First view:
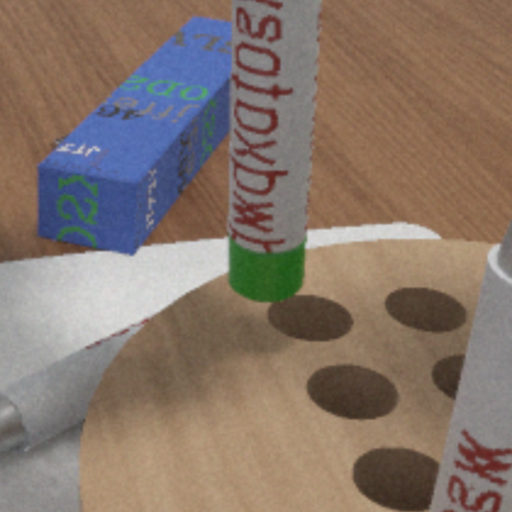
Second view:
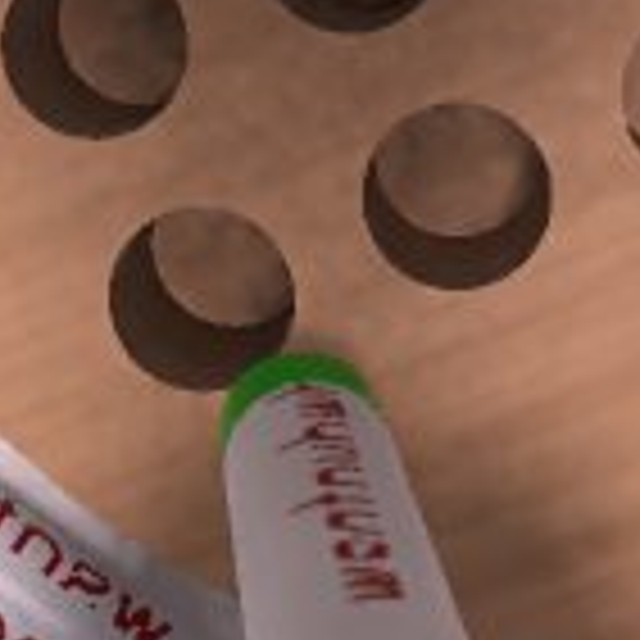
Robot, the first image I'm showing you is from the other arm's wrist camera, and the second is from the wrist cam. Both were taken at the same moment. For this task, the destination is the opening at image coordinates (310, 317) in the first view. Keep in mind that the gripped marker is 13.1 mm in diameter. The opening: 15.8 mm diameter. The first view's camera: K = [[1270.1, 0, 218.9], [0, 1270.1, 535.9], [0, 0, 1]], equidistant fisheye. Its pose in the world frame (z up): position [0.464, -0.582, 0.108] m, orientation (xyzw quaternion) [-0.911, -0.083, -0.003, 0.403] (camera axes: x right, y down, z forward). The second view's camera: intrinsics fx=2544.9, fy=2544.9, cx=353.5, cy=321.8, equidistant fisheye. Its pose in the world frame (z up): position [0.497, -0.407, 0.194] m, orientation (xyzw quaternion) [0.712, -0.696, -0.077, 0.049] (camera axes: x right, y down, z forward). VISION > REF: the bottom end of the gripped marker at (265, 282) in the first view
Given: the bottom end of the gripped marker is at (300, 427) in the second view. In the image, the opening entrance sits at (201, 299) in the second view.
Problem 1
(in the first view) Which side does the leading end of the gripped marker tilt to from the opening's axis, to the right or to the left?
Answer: right
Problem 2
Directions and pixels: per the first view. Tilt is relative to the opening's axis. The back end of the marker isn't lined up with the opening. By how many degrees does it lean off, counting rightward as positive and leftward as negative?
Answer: -3°
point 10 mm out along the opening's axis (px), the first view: (316, 270)
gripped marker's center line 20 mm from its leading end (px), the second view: (318, 500)
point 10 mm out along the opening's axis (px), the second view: (188, 320)
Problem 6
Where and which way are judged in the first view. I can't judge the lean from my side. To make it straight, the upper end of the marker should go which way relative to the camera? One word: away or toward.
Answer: away
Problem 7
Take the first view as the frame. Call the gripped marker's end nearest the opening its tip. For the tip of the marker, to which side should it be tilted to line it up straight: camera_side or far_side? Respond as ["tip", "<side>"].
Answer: ["tip", "camera_side"]
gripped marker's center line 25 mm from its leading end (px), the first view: (270, 159)
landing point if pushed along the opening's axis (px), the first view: (259, 337)
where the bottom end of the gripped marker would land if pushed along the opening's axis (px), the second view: (309, 398)
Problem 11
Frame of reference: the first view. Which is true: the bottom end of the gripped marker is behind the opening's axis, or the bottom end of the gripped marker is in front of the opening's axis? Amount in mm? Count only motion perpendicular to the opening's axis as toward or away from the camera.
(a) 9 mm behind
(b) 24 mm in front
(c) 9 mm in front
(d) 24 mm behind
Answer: c
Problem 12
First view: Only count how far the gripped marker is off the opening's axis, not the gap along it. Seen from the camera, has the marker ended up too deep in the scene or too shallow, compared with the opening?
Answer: Too shallow
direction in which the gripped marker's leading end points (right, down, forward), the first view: [-0.01, 0.65, 0.76]
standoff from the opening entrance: 11 mm
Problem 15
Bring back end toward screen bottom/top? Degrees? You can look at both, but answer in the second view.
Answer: Toward screen top, 3°
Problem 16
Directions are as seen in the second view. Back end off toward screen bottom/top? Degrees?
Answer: Toward screen bottom, 3°
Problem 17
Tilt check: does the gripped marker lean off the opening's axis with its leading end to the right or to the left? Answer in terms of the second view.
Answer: left
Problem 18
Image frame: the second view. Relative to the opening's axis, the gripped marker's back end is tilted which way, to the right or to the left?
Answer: right
